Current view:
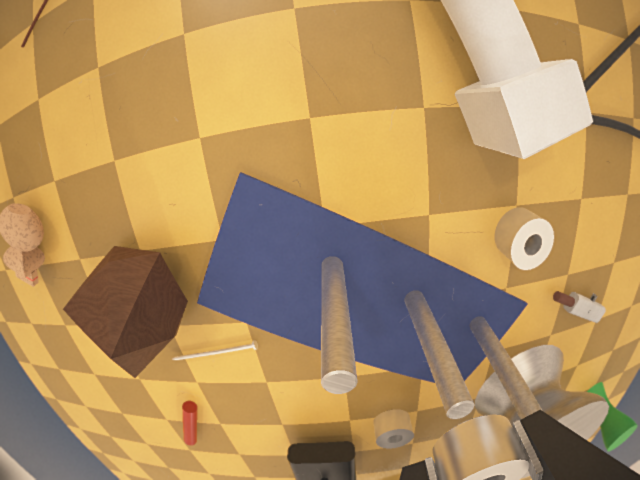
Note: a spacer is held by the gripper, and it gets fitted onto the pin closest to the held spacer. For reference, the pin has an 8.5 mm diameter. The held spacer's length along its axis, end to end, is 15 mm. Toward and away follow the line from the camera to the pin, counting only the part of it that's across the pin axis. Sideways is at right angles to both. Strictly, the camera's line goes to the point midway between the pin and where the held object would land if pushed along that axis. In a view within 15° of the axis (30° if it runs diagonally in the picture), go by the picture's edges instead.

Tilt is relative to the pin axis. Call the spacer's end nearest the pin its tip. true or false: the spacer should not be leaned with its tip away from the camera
true
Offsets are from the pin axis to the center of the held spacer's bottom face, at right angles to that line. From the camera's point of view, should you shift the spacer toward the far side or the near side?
The near side
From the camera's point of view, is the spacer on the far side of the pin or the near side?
The far side
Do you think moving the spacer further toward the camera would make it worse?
No
